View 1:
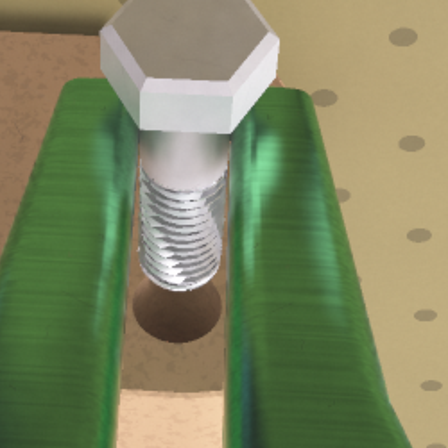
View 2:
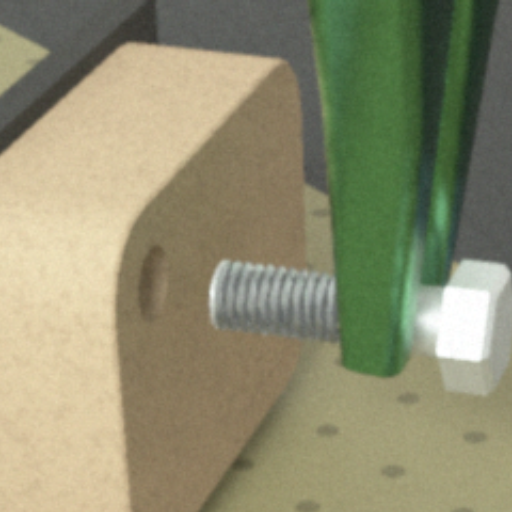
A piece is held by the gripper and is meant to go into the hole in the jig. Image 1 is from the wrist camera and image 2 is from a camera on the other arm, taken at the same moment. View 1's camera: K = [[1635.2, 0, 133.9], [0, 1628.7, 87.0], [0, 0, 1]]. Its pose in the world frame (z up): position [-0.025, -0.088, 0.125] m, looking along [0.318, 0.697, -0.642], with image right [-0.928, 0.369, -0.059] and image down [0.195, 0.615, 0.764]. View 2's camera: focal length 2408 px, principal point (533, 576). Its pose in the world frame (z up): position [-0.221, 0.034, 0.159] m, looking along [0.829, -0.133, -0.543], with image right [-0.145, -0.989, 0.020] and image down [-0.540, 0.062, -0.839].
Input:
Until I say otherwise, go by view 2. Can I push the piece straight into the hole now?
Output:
Yes. It's lined up and straight, so push it straight in.
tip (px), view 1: (179, 258)
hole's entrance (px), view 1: (177, 304)
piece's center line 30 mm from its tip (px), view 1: (188, 49)
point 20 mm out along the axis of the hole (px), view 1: (183, 183)
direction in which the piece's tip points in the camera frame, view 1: [0.00, 0.64, 0.76]
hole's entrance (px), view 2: (153, 284)
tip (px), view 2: (220, 294)
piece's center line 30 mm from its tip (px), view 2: (480, 328)
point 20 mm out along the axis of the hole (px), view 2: (323, 306)
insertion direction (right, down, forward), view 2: [-0.97, -0.15, 0.19]
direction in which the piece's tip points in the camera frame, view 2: [-0.97, -0.15, 0.19]
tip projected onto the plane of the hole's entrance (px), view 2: (153, 285)
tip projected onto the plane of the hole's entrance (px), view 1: (177, 303)
